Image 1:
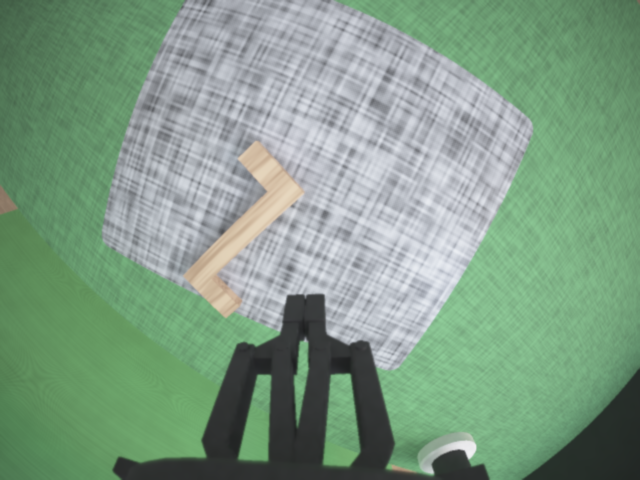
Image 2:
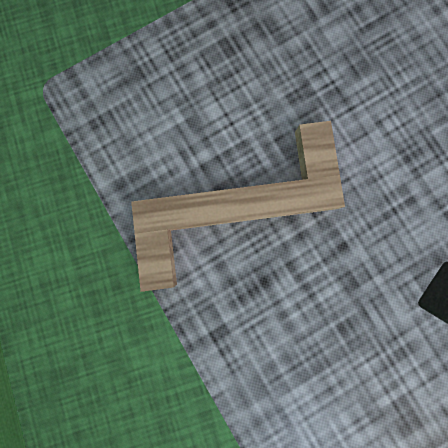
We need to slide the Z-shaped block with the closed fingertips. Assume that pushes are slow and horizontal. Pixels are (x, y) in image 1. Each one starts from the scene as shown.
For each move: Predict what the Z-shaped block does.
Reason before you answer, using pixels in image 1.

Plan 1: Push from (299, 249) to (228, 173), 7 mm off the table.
Center of mass: (238, 235)
Looking along the push, its line passes 31 mm right of the center of mass.
Pushing on the right turns it counterclockwise.
Answer: It slides, and turns counterclockwise by about 40° (seen from above).

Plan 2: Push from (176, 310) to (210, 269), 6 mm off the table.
Center of mass: (238, 235)
Looking along the push, its line passes 1 mm right of the center of mass.
That leaves almost no lever to turn it.
Answer: It slides along with almost no turn.

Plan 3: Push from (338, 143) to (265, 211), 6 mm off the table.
Center of mass: (238, 235)
Looking along the push, its line passes 1 mm left of the center of mass.
That leaves almost no lever to turn it.
Answer: It slides along with almost no turn.

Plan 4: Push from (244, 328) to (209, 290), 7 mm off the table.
Center of mass: (238, 235)
Looking along the push, its line passes 57 mm left of the center of mass.
Pushing on the left turns it clockwise.
Answer: It slides, and turns clockwise by about 20° (seen from above).

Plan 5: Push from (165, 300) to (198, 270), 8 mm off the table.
Center of mass: (238, 235)
The line of the push goes through the center of mass.
That leaves almost no lever to turn it.
Answer: It slides along with almost no turn.

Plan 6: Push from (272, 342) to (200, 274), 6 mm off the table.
Center of mass: (238, 235)
Looking along the push, its line passes 55 mm left of the center of mass.
Pushing on the left turns it clockwise.
Answer: It slides, and turns clockwise by about 25° (seen from above).

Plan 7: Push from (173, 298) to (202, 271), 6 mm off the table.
Center of mass: (238, 235)
Looking along the push, its line passes 1 mm right of the center of mass.
That leaves almost no lever to turn it.
Answer: It slides along with almost no turn.
